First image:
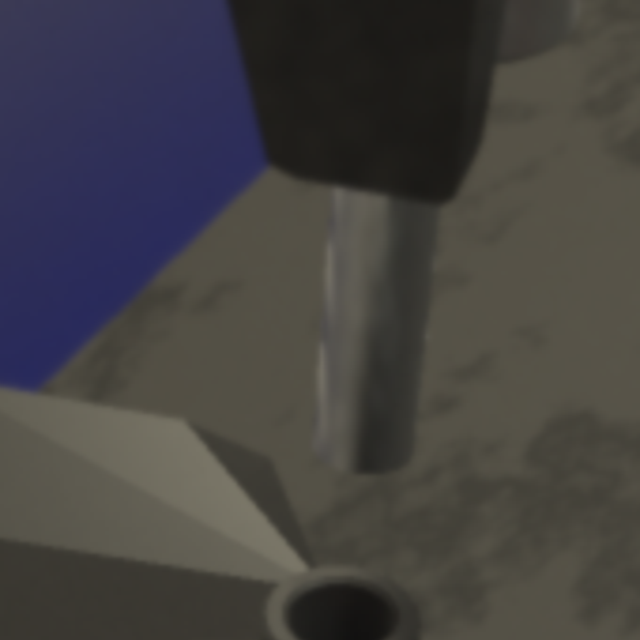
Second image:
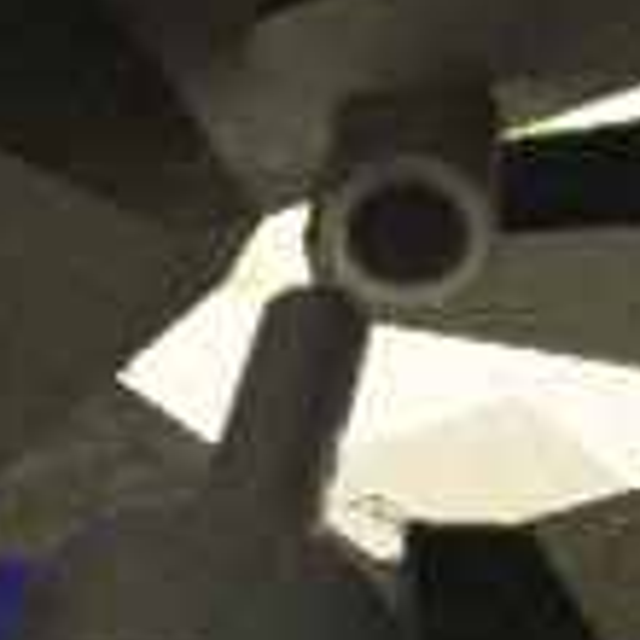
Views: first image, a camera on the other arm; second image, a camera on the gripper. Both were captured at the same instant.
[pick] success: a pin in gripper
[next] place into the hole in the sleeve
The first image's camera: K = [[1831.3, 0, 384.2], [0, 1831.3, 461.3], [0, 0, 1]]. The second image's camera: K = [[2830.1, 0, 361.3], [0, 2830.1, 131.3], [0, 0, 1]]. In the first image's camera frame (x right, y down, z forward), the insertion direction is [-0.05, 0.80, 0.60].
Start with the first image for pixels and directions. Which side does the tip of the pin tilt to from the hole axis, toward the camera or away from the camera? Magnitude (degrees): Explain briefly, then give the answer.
If it were straight, the pin would be seen about 53° from end-on
It's seen about 59° from end-on
Its tail end leans 59 - 53 = 6° away from the camera, so its tip points toward the camera
Answer: toward, 6°
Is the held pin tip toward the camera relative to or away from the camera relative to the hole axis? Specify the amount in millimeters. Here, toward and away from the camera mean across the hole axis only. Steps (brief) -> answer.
The first image: tip at [363, 447], hole at [340, 614]
The second image: tip at [314, 331], hole at [408, 236]
Let g be the gap along the axis, d the offset away from the first image's camera, and s the offset to the right in the first image
s ≈ 0.8 mm
In the first image it looks 10.0 mm out along the axis: 0.75 g + 0.67 d = 10.0
In the second image it looks -4.5 mm across the axis (right is positive): -0.97 d - 0.24 s = -4.5
Solving: g = 9.4 mm, d = 4.4 mm
Answer: away, 4.4 mm
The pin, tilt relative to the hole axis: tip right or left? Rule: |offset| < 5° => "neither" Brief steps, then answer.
Tip at [363, 447]
10 mm back along its center line: [377, 298]
If it were straight, that would be at [371, 306]
The difference has a component of 5.3 px right
At about 17.63 px/mm, that's 5.3 / 17.63 = 0.3 mm
Its tail end leans asin(0.3 / 10) = 2° that way, so its tip points left
Answer: neither
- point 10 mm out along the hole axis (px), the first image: [347, 484]
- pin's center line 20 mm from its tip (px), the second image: [243, 568]
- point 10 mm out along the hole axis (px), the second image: [401, 338]
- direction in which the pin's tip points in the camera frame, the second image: [0.15, -0.48, 0.87]
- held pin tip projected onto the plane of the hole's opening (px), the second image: [324, 236]
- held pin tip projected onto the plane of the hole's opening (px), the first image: [356, 567]
